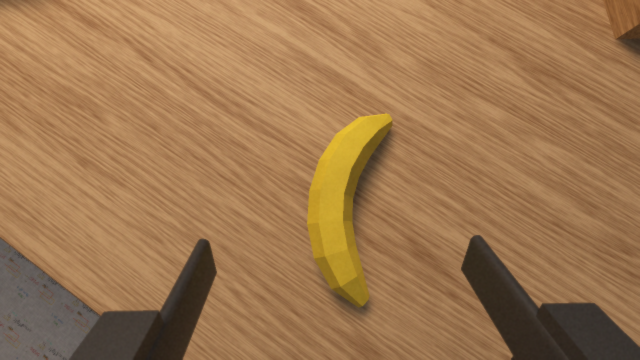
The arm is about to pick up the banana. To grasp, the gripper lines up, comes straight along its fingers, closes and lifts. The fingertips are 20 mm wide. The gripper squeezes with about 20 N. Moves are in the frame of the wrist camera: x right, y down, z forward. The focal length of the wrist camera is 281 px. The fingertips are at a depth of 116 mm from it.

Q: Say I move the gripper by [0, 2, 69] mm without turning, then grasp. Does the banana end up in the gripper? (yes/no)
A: yes
